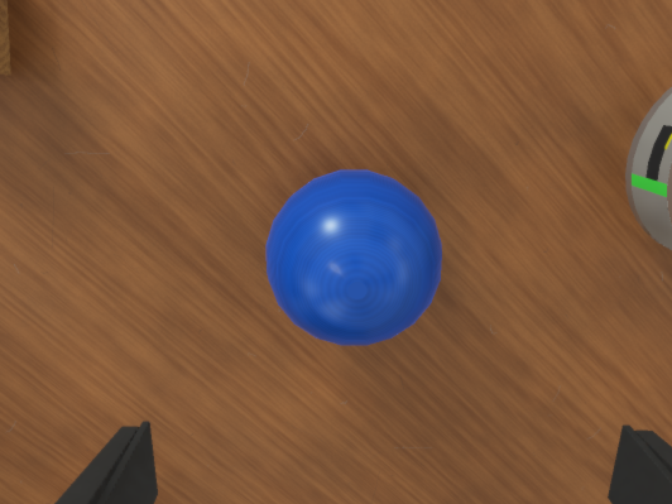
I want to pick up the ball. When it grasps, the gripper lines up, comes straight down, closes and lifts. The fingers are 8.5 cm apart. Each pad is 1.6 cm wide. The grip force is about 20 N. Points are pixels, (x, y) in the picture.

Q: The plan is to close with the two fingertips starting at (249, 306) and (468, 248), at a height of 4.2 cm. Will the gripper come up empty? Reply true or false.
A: false
